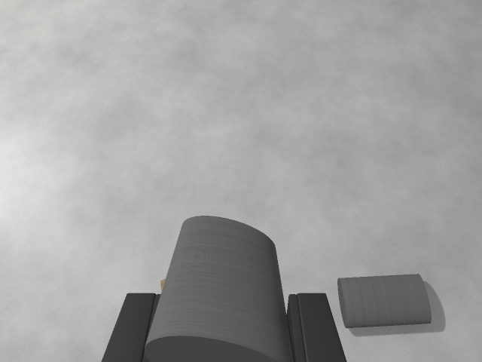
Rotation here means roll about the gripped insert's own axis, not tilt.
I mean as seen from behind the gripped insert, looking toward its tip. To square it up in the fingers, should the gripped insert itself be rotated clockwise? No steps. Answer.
no
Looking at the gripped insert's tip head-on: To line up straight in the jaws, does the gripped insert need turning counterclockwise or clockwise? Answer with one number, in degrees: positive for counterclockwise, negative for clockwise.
-18.1
